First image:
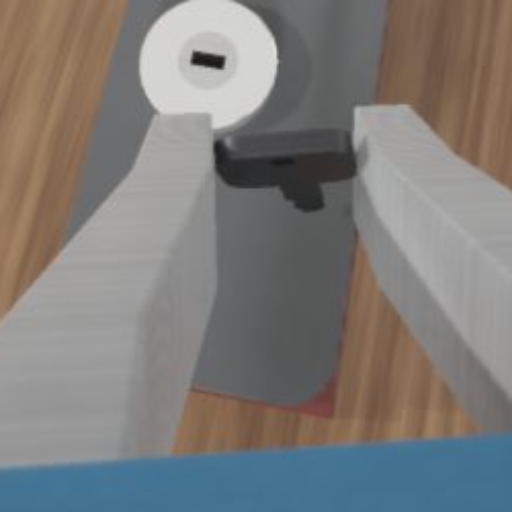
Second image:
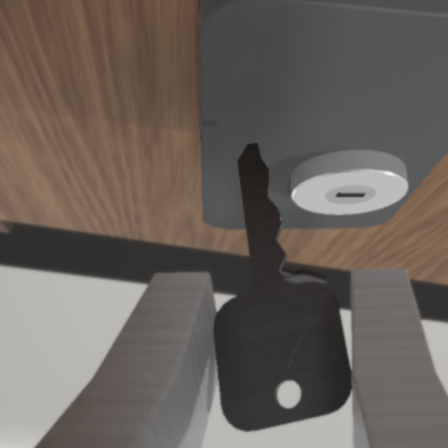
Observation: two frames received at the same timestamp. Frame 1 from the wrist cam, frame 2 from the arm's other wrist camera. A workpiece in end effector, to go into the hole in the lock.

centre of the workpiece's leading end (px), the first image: [308, 206]
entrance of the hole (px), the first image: [208, 60]
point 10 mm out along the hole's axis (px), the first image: [204, 44]
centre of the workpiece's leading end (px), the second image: [253, 146]
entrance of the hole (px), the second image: [350, 194]
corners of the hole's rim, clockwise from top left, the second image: [337, 192], [366, 192], [363, 197], [334, 197]
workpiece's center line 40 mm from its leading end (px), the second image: [285, 368]
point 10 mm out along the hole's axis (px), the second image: [354, 235]
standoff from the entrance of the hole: 0.03 cm
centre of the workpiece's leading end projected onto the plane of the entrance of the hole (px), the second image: [253, 144]
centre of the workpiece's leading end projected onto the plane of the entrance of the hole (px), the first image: [308, 206]
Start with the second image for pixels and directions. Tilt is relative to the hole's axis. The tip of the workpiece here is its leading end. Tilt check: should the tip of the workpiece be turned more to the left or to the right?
right
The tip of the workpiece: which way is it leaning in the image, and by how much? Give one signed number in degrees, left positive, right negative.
6.7°
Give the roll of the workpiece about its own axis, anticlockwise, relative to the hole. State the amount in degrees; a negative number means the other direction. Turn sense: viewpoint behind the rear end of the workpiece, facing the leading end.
+13.5
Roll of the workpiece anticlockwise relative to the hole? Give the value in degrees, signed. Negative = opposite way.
+13.5
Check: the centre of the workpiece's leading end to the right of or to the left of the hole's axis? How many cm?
left, 1.98 cm
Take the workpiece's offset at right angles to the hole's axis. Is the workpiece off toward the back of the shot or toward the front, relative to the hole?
Toward the front
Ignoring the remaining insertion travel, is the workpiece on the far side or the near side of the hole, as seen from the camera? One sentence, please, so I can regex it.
It is on the near side.
